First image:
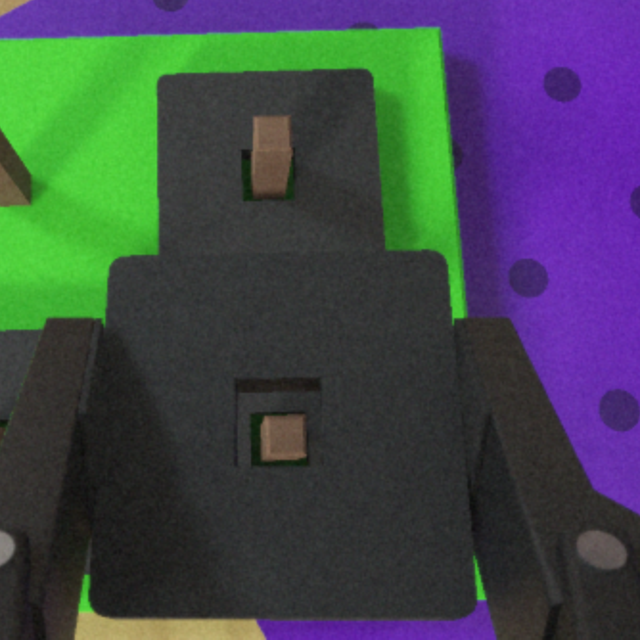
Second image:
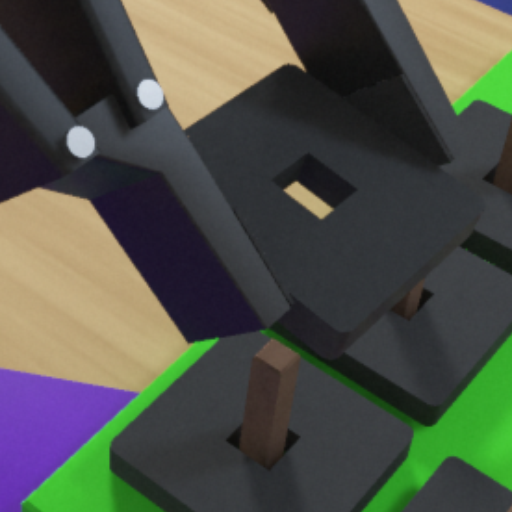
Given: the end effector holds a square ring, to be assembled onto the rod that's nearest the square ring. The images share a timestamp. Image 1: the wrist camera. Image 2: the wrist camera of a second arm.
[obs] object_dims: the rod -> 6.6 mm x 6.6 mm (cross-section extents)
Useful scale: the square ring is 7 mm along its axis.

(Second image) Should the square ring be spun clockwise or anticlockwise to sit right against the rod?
anticlockwise
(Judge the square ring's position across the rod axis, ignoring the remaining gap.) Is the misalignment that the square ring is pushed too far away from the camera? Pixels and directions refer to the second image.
Yes
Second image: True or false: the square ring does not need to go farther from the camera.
True
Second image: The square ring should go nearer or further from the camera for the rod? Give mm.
Nearer, 2.8 mm.
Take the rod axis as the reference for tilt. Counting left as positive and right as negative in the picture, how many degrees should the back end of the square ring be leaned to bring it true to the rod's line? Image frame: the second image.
10°
